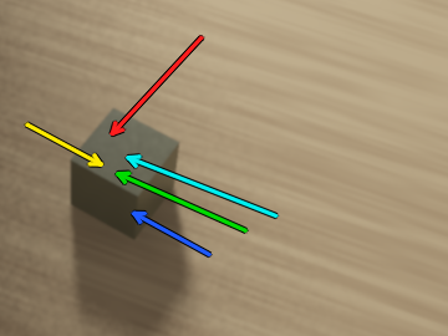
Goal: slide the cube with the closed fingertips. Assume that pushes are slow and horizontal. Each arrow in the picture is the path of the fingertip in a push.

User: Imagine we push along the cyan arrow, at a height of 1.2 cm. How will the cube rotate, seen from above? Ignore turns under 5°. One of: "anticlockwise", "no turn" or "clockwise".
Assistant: anticlockwise
